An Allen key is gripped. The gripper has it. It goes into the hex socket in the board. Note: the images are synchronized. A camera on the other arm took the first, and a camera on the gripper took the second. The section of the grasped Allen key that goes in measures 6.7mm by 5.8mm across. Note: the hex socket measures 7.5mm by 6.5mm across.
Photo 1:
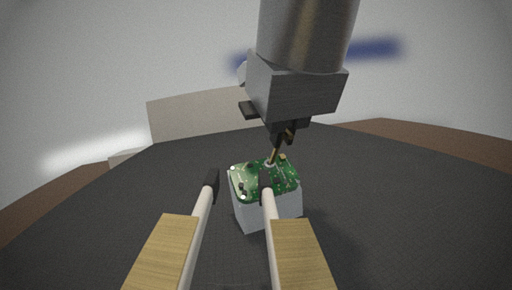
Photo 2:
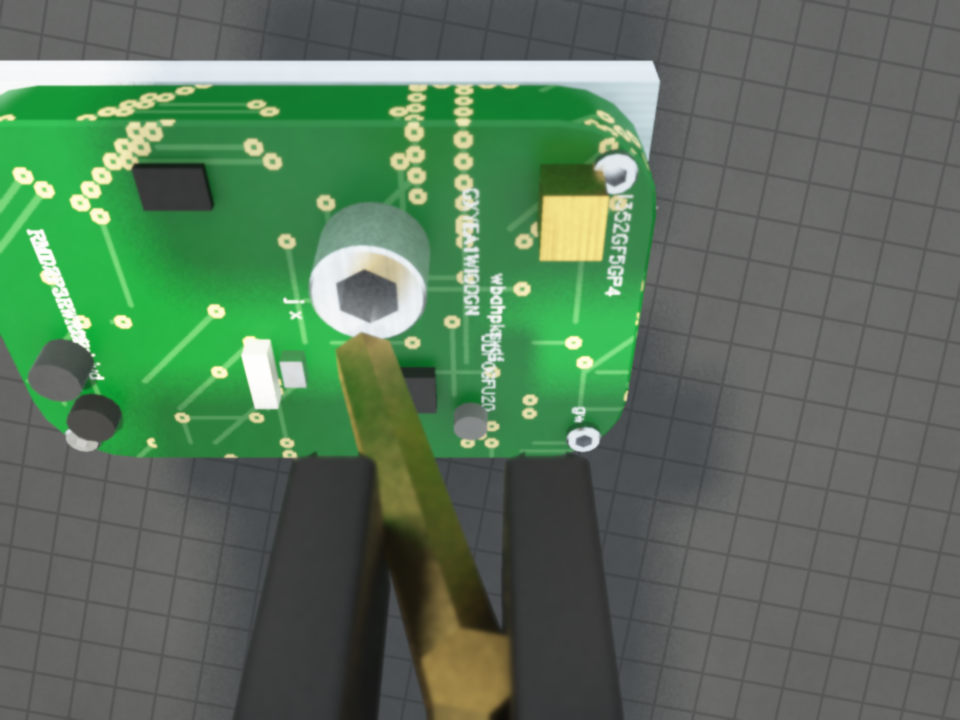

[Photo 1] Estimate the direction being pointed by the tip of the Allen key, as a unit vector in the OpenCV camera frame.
[-0.27, 0.83, 0.48]
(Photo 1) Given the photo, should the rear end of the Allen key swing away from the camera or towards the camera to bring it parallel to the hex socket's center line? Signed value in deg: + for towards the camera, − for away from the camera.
19
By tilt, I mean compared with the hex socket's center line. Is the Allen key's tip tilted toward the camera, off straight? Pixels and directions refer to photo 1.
Yes.
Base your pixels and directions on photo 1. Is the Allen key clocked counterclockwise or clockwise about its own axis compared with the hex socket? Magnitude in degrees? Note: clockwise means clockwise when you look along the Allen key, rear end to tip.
0°
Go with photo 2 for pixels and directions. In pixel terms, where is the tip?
(363, 356)
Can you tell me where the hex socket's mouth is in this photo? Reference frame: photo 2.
(367, 297)
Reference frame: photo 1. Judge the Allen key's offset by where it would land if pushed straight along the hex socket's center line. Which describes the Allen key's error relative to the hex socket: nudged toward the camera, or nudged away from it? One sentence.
It's nudged toward the camera.
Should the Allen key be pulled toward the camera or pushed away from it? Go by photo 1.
pushed
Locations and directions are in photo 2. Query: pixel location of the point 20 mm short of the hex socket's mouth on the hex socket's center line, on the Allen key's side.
(346, 431)
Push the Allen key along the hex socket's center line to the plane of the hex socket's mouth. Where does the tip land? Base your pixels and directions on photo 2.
(368, 325)
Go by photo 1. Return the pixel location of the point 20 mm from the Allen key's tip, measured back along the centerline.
(276, 149)
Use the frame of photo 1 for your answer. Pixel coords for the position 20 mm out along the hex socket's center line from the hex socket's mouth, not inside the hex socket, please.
(272, 152)
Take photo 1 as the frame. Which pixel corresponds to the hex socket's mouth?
(269, 163)
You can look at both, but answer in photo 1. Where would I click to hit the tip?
(271, 163)
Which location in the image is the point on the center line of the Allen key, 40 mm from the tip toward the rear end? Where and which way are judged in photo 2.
(453, 636)
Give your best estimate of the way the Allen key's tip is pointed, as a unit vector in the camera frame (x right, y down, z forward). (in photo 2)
[-0.27, -0.48, 0.84]
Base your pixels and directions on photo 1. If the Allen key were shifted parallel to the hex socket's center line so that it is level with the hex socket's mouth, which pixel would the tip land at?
(270, 165)
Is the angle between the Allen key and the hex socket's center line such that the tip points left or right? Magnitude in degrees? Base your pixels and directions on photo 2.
Left, 13°
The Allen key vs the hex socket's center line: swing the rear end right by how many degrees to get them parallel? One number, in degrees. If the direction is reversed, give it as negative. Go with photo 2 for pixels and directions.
-13
